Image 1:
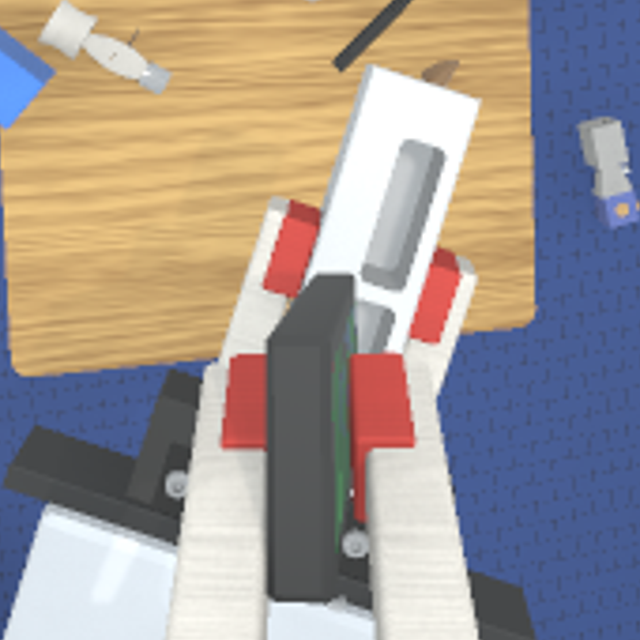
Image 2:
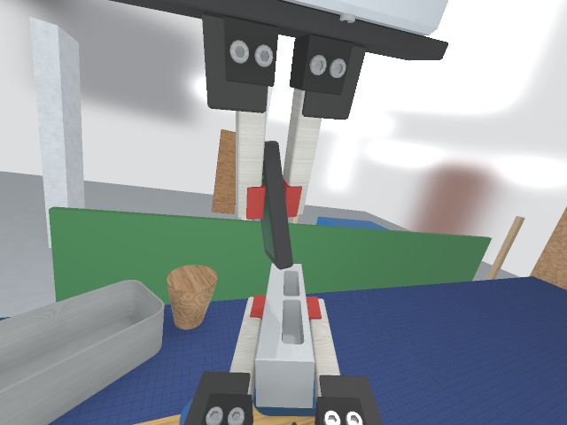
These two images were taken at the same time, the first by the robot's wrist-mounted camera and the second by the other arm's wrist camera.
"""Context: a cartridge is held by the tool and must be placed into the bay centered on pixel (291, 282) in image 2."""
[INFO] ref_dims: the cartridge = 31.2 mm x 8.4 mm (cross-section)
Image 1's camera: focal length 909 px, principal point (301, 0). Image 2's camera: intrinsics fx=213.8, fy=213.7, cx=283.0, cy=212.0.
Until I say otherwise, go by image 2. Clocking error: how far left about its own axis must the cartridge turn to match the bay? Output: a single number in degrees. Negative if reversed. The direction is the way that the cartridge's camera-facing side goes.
+19
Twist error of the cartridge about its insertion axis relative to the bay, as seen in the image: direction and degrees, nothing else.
counterclockwise 19°
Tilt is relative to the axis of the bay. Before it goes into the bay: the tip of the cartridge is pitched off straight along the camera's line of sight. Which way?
Toward the lens
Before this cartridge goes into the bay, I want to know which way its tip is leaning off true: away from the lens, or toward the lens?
Toward the lens
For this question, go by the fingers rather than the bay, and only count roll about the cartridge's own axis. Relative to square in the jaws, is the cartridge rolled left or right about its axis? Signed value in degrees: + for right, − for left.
0
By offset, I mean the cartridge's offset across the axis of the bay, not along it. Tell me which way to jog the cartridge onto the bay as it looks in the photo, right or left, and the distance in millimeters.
Right, 8.6 millimeters
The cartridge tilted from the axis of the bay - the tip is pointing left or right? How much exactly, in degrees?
Right, 8°
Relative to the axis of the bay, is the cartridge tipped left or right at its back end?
Left
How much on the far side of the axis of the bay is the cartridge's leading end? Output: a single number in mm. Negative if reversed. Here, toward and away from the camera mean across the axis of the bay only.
-25.1
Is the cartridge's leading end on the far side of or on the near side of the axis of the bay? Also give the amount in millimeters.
Near side, 25.1 mm
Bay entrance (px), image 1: (403, 215)
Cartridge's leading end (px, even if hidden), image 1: (335, 357)
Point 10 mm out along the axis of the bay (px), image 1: (407, 224)
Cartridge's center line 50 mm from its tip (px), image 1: (307, 438)
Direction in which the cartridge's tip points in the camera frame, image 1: [0.11, 0.16, 0.98]
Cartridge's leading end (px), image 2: (277, 260)
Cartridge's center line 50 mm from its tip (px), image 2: (266, 170)
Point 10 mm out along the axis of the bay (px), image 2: (291, 269)
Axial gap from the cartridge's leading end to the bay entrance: 28.2 mm
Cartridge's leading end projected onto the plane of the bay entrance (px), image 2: (277, 304)
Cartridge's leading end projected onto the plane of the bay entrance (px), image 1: (332, 312)
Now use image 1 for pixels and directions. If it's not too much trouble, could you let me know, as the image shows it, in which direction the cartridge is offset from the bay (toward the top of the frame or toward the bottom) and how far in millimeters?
Toward the bottom of the frame, 21.3 mm
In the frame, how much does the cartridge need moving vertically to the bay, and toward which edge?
21.3 mm, toward the top edge
